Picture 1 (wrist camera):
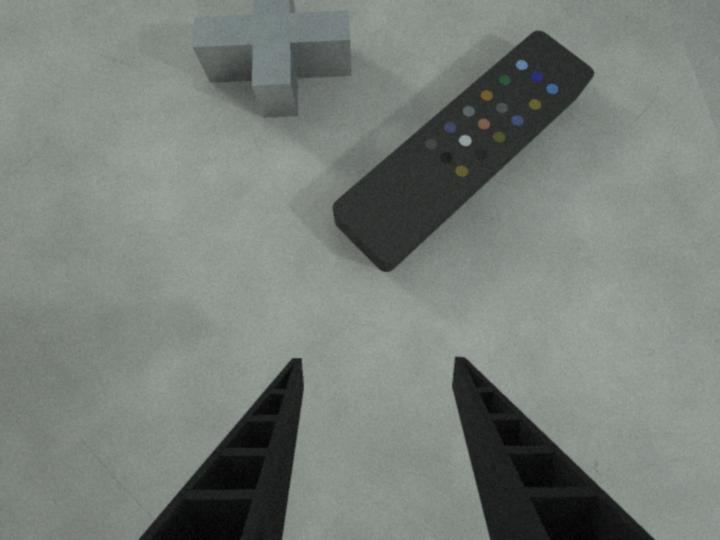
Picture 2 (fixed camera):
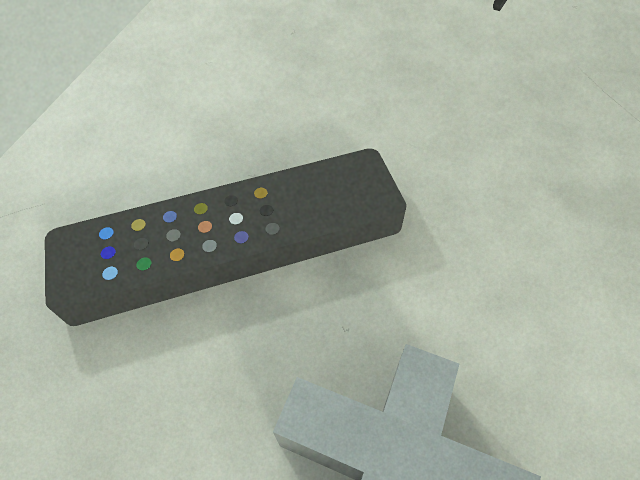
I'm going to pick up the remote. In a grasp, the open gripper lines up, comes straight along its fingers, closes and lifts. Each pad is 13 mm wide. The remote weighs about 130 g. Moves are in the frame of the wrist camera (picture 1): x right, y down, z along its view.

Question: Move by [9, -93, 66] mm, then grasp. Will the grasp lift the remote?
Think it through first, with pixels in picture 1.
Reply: Open fingertips: [337, 160] and [441, 159]
Their height above the table: 40 mm
Way in: clear.
Between the pads: nothing. They close 22 mm short of it.
Answer: No

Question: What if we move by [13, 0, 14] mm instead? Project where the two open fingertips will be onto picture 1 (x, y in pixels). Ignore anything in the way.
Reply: [341, 363] and [478, 362]

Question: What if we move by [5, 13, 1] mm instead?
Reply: [317, 409] and [466, 408]
